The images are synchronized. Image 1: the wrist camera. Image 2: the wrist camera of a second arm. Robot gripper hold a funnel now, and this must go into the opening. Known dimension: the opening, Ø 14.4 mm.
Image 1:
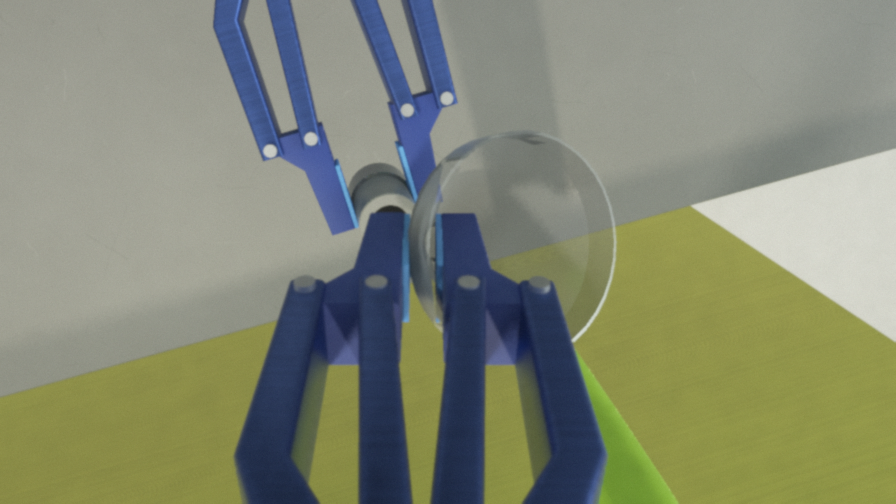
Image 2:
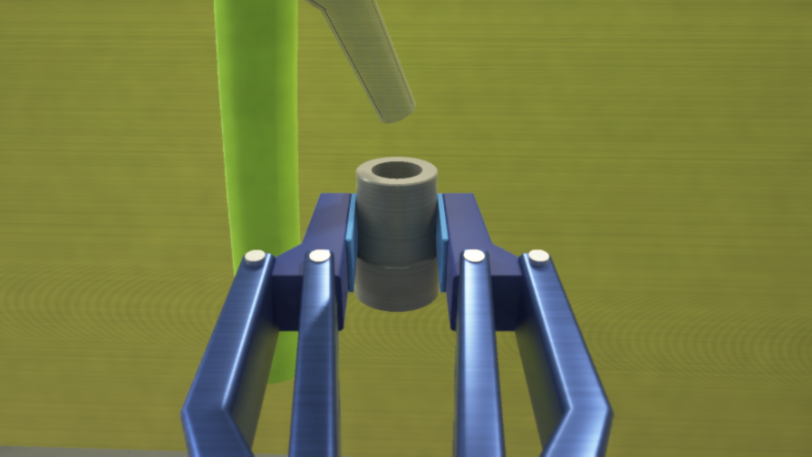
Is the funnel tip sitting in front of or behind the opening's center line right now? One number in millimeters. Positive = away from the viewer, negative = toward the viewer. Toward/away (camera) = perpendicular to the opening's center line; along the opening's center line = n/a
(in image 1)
0.2

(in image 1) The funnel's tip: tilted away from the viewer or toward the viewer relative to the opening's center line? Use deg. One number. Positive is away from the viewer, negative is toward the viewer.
12

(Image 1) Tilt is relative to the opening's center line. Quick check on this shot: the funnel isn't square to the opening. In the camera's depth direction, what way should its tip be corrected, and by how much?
Toward the camera, 12°

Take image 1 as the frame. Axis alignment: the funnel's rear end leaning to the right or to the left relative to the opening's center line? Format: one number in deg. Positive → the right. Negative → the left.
23

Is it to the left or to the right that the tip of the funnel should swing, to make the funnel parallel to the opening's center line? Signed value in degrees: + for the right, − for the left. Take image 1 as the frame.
23
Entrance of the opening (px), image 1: (390, 223)
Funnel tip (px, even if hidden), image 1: (395, 240)
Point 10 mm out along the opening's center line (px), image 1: (393, 232)
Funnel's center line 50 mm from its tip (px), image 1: (470, 243)
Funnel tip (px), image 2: (397, 111)
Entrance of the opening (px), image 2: (396, 169)
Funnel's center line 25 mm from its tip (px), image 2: (358, 27)
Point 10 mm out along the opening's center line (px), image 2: (396, 135)
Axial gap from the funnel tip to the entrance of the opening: 16.4 mm
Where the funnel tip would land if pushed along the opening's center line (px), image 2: (397, 169)
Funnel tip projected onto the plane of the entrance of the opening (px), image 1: (389, 224)

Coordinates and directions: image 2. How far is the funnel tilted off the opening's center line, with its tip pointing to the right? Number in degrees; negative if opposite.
23

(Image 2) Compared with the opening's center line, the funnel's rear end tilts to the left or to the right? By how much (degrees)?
Left, 23 degrees
